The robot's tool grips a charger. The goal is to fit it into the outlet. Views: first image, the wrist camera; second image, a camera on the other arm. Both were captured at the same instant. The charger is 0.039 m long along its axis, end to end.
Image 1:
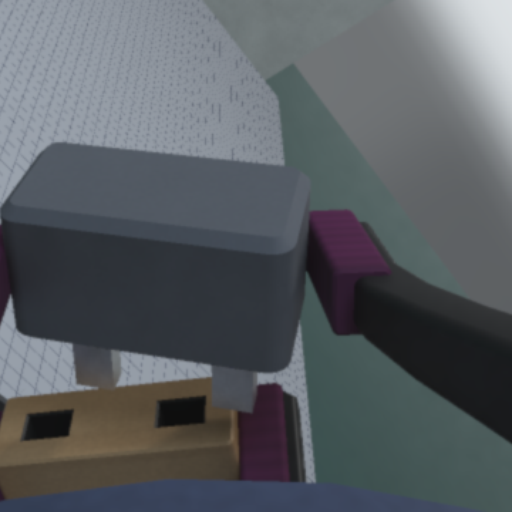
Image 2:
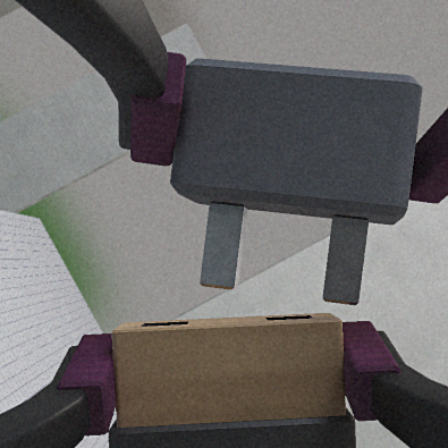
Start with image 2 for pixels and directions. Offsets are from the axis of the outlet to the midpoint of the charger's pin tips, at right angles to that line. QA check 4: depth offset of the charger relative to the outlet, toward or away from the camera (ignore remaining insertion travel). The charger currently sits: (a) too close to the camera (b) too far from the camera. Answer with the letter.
b
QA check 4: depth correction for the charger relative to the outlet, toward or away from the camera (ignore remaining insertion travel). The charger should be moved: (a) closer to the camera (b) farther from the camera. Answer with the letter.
a
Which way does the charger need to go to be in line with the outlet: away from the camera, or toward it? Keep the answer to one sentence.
It needs to go toward the camera.
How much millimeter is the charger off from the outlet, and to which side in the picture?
9.4 mm to the right
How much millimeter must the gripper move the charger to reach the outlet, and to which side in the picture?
9.4 mm to the left
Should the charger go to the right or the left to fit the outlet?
It should go to the left.
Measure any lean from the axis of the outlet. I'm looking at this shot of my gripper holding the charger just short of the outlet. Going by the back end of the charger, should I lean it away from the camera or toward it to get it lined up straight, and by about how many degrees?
Toward the camera, 2°
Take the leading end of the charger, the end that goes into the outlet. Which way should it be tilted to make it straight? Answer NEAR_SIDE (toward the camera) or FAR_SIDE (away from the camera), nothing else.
FAR_SIDE
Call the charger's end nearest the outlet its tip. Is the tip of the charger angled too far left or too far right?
Too far left
